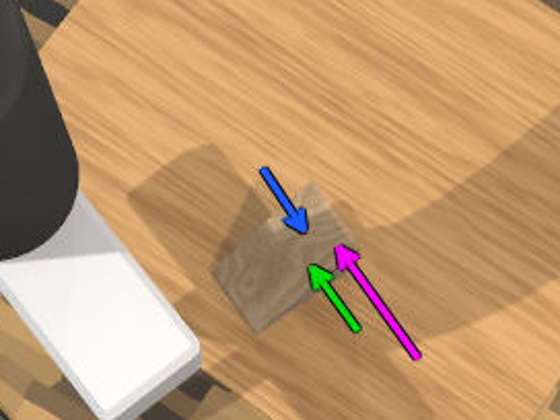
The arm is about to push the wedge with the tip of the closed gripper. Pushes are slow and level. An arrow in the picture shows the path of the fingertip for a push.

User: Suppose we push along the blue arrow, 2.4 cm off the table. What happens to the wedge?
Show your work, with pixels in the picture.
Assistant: The push goes from (264, 170) to (303, 229).
In the picture, it goes mostly down.
The center of mass is at (296, 254). Projected to the push's height, it's at (298, 248).
The push's line passes right of the center of mass.
Pushing down, right of the center of mass, turns it clockwise.
Answer: It slides, and turns clockwise by about 20° (seen from above).
